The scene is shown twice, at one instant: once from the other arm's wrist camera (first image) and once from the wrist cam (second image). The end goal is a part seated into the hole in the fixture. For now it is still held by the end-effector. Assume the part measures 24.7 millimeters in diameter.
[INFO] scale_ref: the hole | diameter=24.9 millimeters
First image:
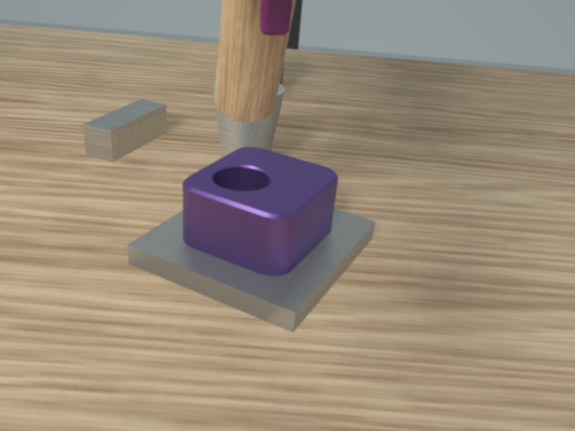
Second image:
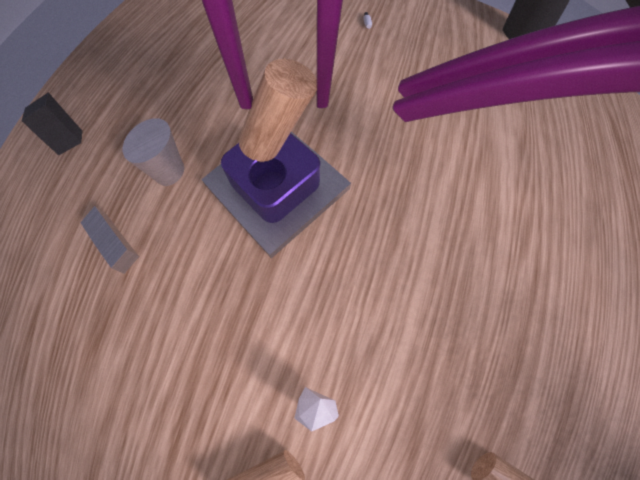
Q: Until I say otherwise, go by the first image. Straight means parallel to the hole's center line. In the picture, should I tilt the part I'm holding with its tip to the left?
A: No

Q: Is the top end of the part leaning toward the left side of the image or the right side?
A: Right side

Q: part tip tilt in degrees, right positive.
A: -4.1

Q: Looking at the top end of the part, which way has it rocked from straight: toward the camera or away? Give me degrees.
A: Toward the camera, 22.6°

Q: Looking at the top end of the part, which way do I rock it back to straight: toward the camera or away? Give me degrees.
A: Away from the camera, 22.6°

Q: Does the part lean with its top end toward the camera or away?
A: toward
